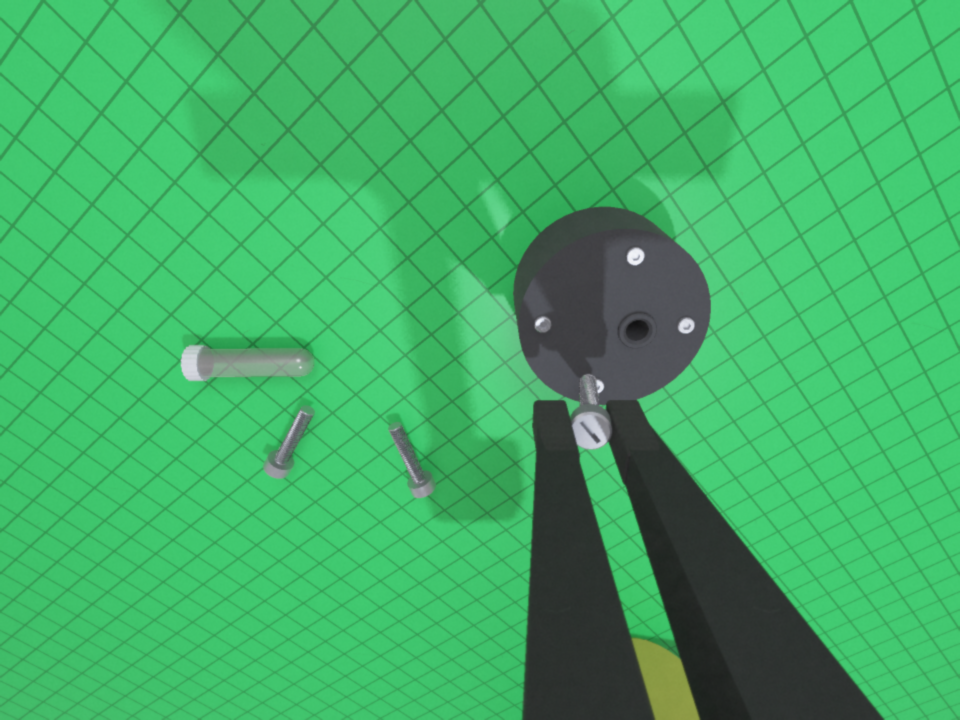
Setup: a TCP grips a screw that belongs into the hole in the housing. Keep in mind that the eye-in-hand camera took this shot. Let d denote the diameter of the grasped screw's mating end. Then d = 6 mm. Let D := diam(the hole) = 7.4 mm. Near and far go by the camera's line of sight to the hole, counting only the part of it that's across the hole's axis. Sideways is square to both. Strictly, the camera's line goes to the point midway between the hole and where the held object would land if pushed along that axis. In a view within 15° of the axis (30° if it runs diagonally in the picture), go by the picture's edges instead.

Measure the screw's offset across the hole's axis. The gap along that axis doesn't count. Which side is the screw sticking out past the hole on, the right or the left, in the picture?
left

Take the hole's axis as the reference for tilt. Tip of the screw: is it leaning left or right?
Right.

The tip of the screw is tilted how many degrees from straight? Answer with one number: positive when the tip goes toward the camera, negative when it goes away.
-11°

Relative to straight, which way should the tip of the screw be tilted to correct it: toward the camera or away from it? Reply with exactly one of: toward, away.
toward

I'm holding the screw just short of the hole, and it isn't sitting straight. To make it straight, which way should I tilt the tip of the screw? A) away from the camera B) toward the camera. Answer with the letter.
B

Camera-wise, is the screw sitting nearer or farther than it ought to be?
farther

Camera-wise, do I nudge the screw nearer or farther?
nearer
